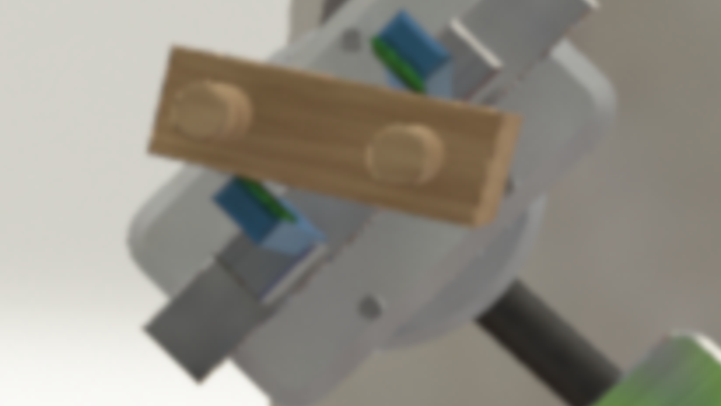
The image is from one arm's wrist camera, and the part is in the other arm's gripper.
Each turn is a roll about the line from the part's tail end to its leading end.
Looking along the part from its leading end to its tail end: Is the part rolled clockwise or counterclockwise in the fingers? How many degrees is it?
31° counterclockwise
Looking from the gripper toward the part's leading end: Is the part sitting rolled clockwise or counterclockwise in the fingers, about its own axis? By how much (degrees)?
31° clockwise
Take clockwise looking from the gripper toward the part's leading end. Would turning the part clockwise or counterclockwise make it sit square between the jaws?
counterclockwise
